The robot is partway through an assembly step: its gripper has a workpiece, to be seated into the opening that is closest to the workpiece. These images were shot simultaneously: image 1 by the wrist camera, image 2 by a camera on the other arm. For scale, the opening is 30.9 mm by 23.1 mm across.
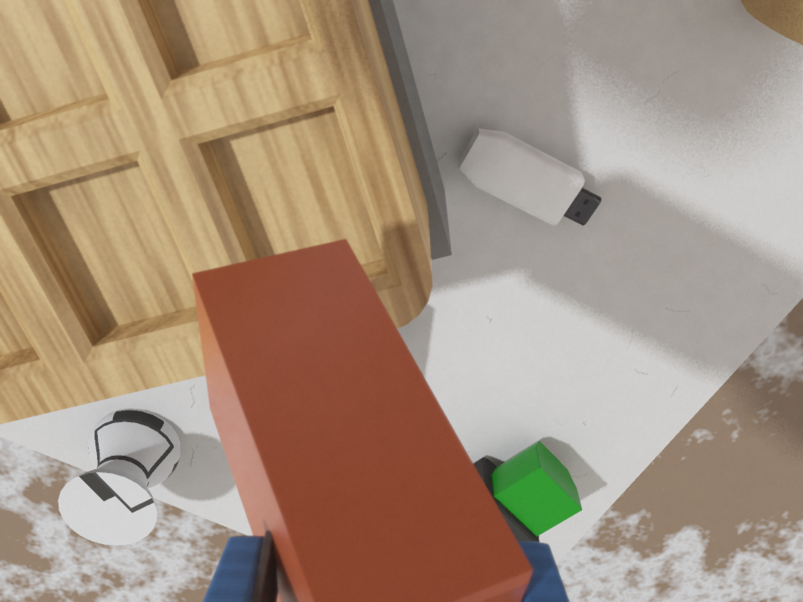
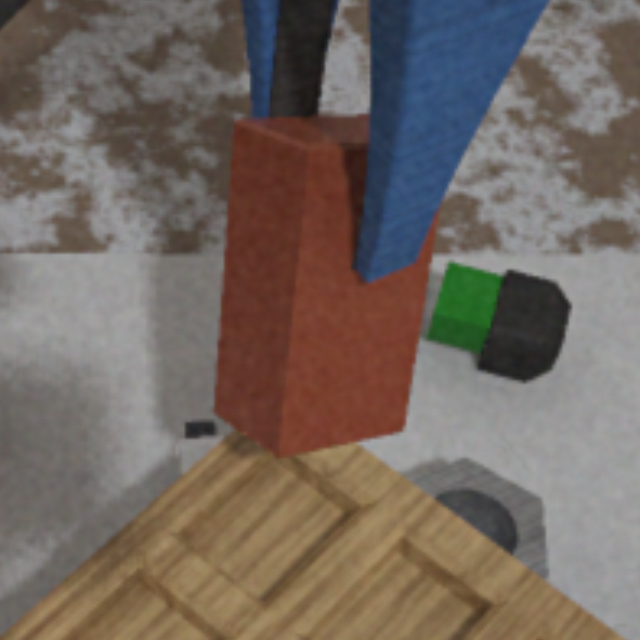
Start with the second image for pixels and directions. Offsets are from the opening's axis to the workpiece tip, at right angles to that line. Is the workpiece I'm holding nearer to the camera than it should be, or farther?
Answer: It's farther than it should be.

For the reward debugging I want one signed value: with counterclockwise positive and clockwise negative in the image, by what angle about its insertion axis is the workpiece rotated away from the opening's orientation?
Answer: -17°

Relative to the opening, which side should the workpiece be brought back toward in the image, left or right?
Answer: Left

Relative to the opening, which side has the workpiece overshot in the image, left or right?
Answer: Right

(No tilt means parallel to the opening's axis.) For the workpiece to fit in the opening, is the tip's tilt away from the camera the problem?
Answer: No

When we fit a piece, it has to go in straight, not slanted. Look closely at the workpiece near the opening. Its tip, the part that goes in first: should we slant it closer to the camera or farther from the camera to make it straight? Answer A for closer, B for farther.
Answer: B
